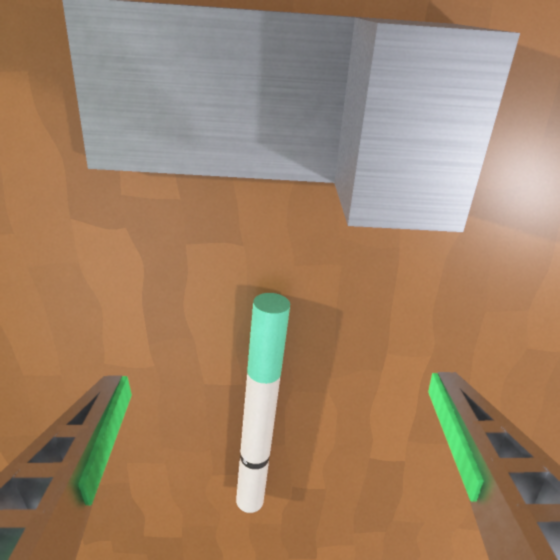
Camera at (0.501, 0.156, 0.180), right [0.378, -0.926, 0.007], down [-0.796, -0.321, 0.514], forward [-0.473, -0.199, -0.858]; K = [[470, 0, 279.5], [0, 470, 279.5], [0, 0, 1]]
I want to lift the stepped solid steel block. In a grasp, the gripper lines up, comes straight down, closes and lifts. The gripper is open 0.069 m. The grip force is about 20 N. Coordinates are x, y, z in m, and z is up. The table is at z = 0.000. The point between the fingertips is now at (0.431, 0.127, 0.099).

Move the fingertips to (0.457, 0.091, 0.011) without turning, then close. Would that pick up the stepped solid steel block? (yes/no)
no
